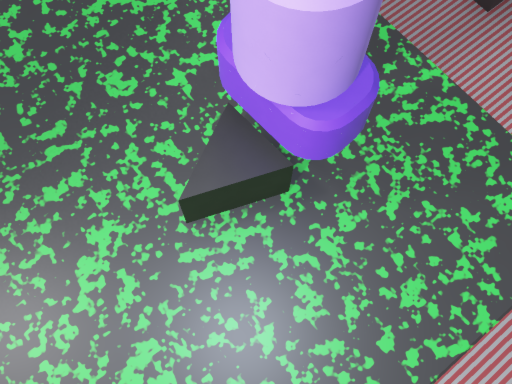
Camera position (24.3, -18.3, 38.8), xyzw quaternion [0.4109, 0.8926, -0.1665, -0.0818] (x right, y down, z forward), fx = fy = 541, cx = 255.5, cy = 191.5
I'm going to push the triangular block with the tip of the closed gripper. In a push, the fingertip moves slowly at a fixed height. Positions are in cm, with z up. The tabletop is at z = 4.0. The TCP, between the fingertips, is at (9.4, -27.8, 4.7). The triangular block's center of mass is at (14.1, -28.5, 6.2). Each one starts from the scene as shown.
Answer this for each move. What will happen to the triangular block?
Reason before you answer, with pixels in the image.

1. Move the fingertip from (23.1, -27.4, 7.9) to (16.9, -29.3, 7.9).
Center of mass: (234, 169)
Path: (144, 276) to (193, 182)
Looking along the push, its line passes 1.6 cm left of the center of mass.
Pushing on the left turns it clockwise.
Answer: It slides, and turns clockwise by about 10° (seen from above).

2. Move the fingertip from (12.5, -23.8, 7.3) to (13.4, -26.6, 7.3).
Center of mass: (234, 169)
Path: (306, 188) to (263, 171)
Looking along the push, its line passes 0.1 cm right of the center of mass.
The fingertip meets that side 48° from head-on, so it slides along it, and the force ends up right of the center of mass.
That turns it counterclockwise.
Answer: It slides, and turns counterclockwise by about 25° (seen from above).
